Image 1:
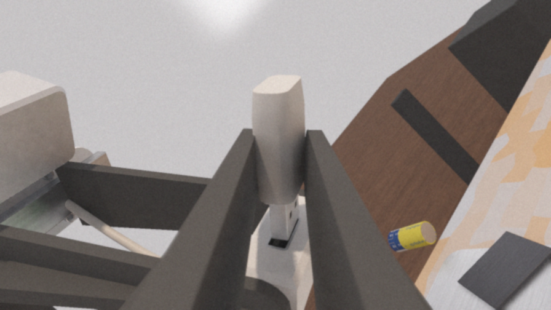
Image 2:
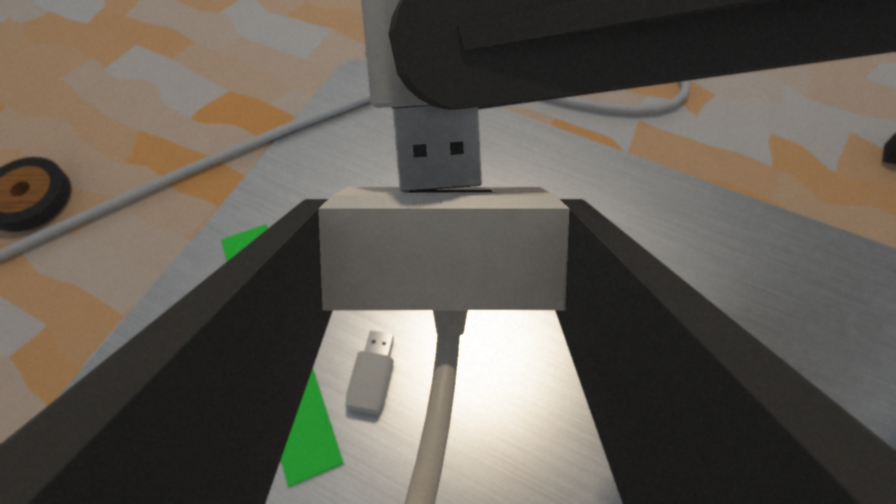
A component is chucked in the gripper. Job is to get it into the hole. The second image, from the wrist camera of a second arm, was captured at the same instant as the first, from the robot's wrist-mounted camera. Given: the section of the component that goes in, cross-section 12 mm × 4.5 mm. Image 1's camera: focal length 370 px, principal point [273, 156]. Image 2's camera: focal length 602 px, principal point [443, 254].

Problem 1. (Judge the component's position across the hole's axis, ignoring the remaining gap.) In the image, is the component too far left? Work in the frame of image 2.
Yes
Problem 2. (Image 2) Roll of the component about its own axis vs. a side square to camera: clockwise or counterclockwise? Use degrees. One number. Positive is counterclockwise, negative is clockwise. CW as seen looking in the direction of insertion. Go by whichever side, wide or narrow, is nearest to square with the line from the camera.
2
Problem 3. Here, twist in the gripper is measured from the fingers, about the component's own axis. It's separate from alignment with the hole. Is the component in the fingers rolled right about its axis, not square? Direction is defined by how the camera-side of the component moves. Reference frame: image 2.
no
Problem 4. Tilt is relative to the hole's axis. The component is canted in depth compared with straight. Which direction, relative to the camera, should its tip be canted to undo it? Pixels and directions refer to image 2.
Toward the camera
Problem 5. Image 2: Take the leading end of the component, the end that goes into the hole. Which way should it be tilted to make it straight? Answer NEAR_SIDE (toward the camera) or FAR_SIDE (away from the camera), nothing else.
NEAR_SIDE
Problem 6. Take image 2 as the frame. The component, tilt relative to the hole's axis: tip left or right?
right
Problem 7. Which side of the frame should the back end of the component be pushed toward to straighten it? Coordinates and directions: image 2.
Right
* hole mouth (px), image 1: [283, 231]
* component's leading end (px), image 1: [285, 226]
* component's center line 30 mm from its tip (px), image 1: [279, 120]
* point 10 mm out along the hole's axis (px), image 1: [283, 201]
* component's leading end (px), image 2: [440, 186]
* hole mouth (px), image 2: [450, 191]
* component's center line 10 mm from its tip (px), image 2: [435, 118]
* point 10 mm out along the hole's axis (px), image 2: [450, 122]
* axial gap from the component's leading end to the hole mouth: 0.6 mm
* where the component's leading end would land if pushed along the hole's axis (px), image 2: [440, 191]
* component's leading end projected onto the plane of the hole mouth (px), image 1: [286, 227]
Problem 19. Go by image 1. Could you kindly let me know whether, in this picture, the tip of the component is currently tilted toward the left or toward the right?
The tip is tilted toward the right.
